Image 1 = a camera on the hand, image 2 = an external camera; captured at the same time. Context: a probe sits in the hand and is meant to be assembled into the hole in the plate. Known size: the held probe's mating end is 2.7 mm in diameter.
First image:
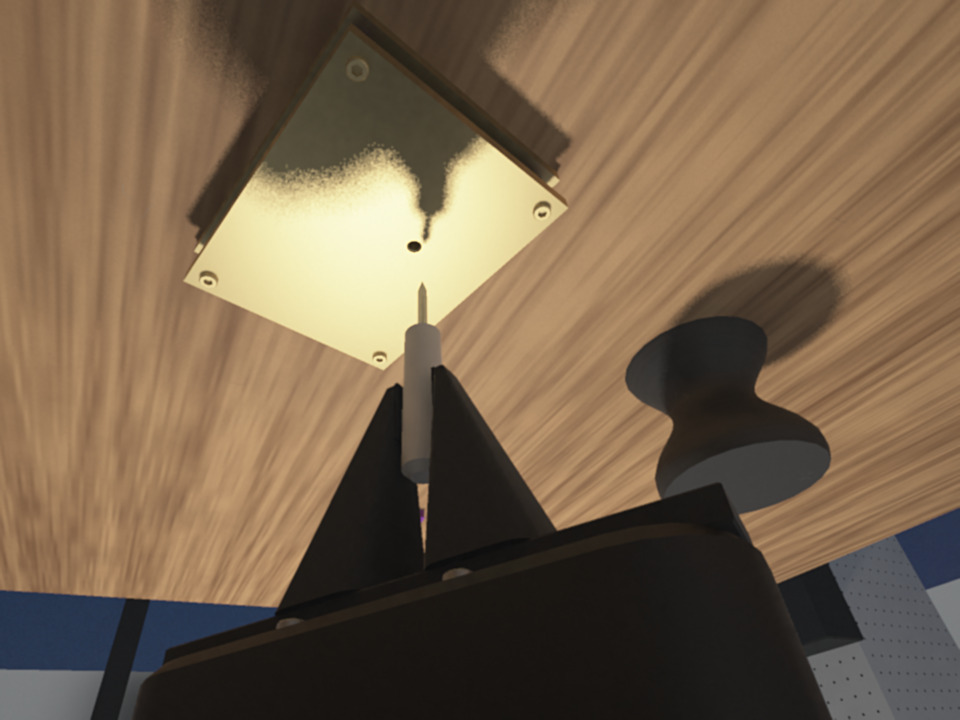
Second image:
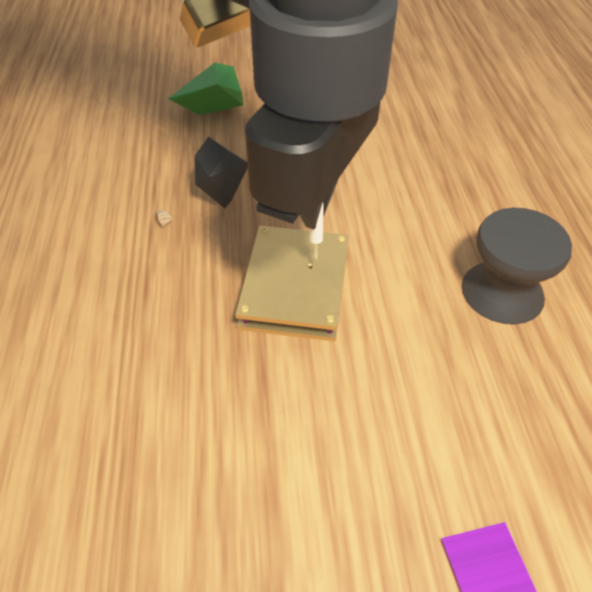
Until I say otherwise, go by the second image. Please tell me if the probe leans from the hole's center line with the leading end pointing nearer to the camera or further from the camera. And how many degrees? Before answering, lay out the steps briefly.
Leading end at [316, 260]
30 mm back along its center line: [316, 230]
If it were straight, that would be at [317, 231]
The difference has a component of 0.5 px further from the camera
At about 1.0 px/mm, that's 0.5 / 1.0 = 0.5 mm
Its rear end leans asin(0.5 / 30) = 1° that way, so its leading end points nearer to the camera
Answer: 1° nearer
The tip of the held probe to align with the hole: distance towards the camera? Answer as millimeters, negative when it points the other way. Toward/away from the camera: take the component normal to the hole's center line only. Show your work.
The second image: leading end at [316, 260], hole at [310, 266]
The first image: leading end at [422, 281], hole at [414, 246]
Let g be the gap along the axis, d the offset away from the second image's camera, and s the offset to the right in the second image
s ≈ 4.3 mm
In the second image it looks 4.9 mm out along the axis: 0.67 g + 0.74 d - 0.01 s = 4.9
In the first image it looks 10.1 mm out along the axis: 0.63 g - 0.66 d + 0.42 s = 10.1
Solving: g = 10.3 mm, d = -2.7 mm
Answer: -2.7
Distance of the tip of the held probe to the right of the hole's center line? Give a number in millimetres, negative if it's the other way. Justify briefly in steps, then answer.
Leading end at [316, 260], hole at [310, 266]
Gap along the axis ≈ 10.4 mm
Pushed straight in, it lands at [315, 269]
Its miss has a component of 5.6 px to the right
Scale that way ≈ 1.32 px/mm
Offset = 5.6 / 1.32 = 4.2 mm
Answer: +4.2
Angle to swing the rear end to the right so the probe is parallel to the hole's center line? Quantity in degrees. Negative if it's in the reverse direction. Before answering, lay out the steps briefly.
Leading end at [316, 260]
30 mm back along its center line: [316, 230]
If it were straight, that would be at [317, 231]
The difference has a component of 1.3 px to the left
At about 1.42 px/mm, that's 1.3 / 1.42 = 0.9 mm
Its rear end leans asin(0.9 / 30) = 2° that way, so its leading end points to the right
Answer: +2
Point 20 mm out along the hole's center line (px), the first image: [415, 293]
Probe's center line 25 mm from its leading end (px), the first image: [422, 344]
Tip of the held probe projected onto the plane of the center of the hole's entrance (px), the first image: [421, 258]
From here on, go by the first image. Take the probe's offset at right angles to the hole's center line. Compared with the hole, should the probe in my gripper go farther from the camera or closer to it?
It should go closer to the camera.
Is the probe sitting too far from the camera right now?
Yes
